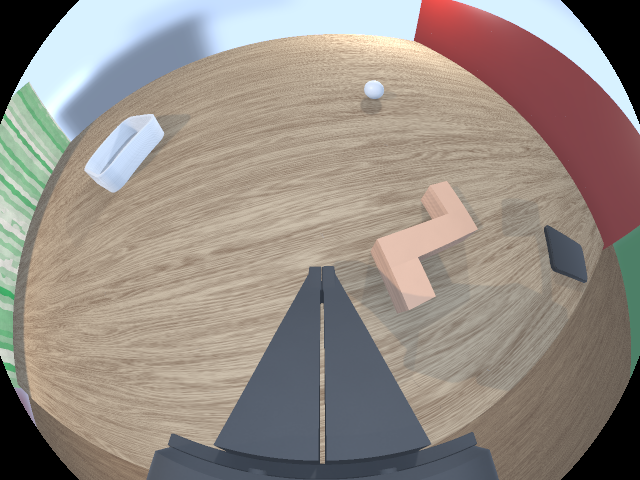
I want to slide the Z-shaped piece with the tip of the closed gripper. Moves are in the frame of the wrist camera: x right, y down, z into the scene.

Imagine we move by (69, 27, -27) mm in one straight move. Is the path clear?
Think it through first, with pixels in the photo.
Path of the gripper's tip: (321, 273) to (423, 314)
Height above the table: 12 mm to 24 mm
After 52 mm, a finger hits the Z-shaped piece at (402, 294).
Answer: No.
